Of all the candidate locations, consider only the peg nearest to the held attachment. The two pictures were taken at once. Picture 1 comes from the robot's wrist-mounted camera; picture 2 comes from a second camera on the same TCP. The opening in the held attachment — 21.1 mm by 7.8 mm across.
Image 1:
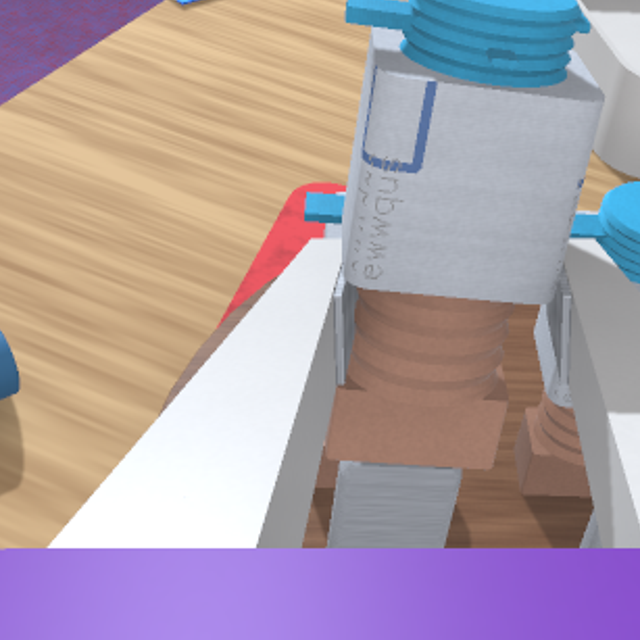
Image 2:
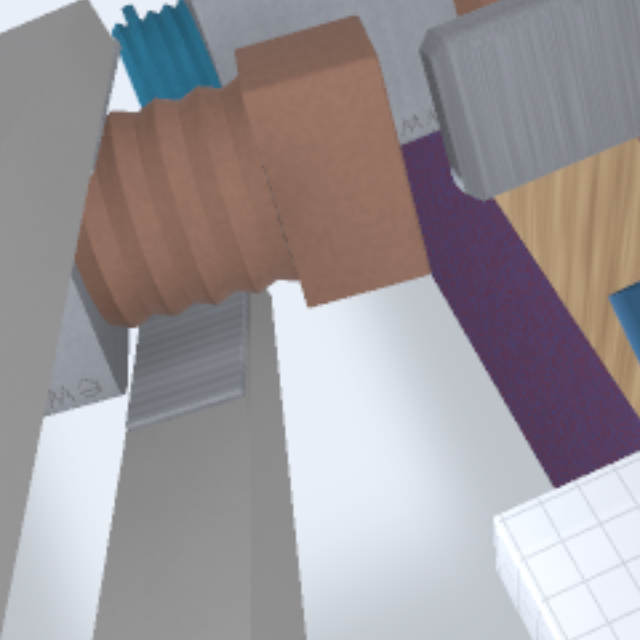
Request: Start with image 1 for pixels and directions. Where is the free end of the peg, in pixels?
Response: [402, 459]
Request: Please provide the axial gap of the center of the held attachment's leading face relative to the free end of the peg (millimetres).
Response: 5.6
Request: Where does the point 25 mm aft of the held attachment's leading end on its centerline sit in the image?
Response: [434, 302]
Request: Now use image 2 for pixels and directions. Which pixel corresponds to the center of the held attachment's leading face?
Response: [394, 144]
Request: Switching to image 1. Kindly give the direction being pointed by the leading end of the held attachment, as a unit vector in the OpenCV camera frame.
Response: [-0.18, 0.91, 0.37]
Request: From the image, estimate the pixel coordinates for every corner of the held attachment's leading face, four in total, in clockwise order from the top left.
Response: [325, 405], [482, 417], [492, 471], [324, 460]
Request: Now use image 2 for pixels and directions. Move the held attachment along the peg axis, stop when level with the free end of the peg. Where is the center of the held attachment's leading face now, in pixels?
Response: [444, 124]
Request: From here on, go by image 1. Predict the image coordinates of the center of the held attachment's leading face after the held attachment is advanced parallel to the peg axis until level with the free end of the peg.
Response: [402, 461]
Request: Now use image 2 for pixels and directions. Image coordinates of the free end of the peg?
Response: [442, 122]
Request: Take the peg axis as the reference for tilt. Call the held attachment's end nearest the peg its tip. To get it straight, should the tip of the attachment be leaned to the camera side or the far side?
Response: Lean it 8° to the far side.
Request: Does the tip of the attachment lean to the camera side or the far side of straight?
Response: It leans to the camera side, by 8°.
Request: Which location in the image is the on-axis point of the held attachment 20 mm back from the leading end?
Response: [207, 197]
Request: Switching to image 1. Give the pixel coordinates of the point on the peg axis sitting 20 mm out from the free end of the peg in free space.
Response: [420, 370]
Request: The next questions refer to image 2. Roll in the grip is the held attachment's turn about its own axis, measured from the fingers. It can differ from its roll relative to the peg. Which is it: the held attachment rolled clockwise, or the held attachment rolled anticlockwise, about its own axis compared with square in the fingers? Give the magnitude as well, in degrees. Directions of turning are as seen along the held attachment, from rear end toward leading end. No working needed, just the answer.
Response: 6 degrees anticlockwise
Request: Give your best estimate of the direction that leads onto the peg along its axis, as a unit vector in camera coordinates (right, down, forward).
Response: [0.92, -0.37, 0.10]
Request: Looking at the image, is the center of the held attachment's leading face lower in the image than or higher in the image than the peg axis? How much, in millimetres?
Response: 0.3 mm lower
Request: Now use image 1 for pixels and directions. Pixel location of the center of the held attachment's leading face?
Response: [407, 438]
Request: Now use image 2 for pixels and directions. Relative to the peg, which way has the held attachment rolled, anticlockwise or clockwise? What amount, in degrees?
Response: 0 degrees
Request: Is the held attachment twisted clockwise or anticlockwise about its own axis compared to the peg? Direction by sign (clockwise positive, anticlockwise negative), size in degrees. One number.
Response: 0
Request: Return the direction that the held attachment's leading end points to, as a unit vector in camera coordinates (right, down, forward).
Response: [0.96, -0.27, -0.04]
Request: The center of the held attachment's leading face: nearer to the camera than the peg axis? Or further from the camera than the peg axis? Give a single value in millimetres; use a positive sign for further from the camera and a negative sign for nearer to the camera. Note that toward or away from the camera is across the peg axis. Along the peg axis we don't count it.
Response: -0.4
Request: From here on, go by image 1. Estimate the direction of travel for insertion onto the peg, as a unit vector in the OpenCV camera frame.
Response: [-0.16, 0.84, 0.52]
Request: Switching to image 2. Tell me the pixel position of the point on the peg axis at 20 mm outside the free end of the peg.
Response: [263, 195]
